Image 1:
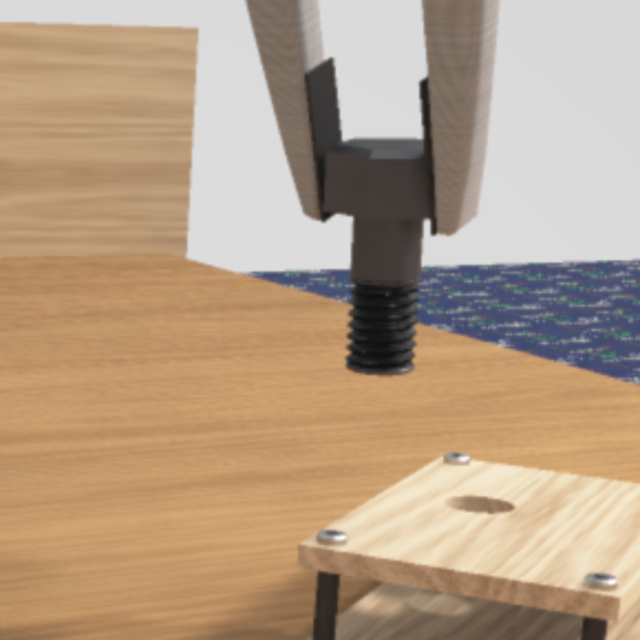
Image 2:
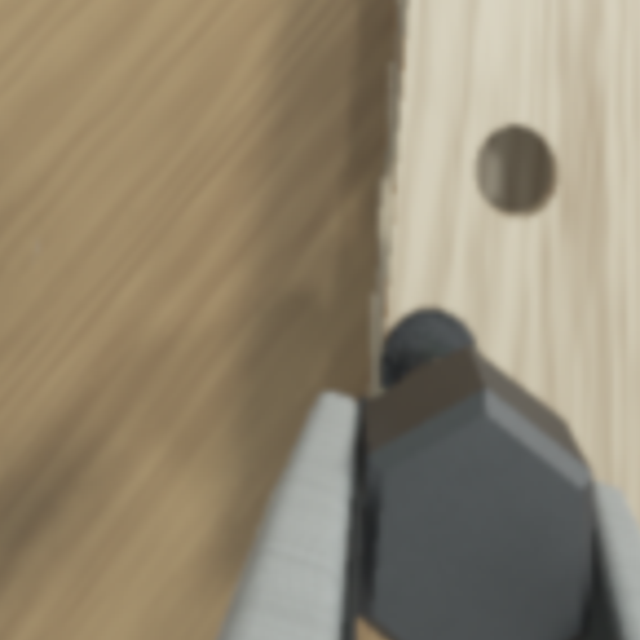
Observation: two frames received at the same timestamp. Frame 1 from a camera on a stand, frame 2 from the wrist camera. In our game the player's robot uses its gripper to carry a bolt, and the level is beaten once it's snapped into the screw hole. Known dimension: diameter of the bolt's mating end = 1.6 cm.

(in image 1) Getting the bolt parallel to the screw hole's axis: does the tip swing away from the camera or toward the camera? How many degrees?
Toward, 3°

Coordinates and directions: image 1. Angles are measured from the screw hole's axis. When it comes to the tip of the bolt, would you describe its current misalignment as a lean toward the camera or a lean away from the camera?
Away

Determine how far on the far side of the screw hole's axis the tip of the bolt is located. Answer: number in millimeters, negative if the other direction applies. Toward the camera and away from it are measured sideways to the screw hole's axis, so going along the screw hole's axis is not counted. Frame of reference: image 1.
-16

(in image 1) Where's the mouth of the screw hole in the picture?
(479, 504)

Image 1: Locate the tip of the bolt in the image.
(379, 368)

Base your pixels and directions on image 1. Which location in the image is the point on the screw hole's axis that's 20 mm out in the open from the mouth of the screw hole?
(488, 421)

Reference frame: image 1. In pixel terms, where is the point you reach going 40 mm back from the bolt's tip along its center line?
(390, 187)

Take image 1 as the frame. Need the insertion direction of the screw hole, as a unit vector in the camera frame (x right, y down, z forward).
[-0.04, 0.94, 0.33]

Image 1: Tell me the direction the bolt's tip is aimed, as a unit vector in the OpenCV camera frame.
[0.00, 0.93, 0.36]

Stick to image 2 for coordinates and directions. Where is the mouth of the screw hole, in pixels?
(516, 171)

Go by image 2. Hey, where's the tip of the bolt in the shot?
(428, 362)

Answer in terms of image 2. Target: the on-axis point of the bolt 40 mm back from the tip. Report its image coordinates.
(467, 504)

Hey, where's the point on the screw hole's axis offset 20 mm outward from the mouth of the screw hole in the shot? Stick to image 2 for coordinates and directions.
(540, 190)

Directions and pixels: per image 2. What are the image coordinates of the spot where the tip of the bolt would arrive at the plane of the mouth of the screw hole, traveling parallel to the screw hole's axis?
(406, 299)

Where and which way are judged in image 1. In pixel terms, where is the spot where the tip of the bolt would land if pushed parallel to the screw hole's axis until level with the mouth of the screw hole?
(367, 512)

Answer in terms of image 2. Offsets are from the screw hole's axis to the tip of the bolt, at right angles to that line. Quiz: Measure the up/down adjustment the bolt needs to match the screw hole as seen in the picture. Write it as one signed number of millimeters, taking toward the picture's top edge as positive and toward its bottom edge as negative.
+21 mm

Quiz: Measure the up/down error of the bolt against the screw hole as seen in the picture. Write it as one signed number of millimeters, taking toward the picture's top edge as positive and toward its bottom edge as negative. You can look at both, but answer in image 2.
-21 mm

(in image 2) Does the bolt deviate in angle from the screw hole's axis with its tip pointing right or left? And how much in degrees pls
Right, 1°
